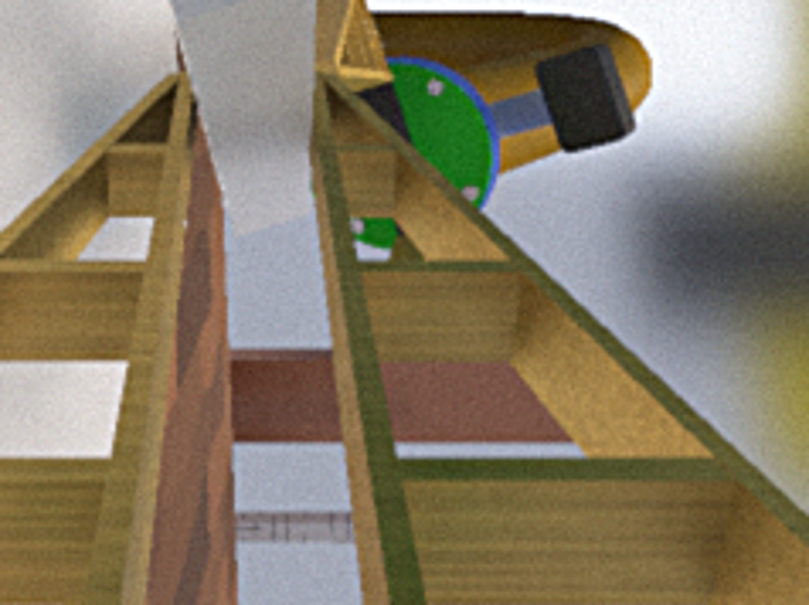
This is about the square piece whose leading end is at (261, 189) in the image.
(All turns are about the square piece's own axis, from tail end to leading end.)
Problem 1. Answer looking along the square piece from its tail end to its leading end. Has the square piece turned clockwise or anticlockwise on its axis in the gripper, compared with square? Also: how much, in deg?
17 degrees anticlockwise
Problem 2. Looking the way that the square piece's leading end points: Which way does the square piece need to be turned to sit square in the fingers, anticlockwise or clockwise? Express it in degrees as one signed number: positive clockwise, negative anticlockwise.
17
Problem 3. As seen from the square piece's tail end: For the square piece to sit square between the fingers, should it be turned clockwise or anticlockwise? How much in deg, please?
17 degrees clockwise
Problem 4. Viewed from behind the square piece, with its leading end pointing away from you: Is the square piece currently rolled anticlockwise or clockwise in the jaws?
Anticlockwise
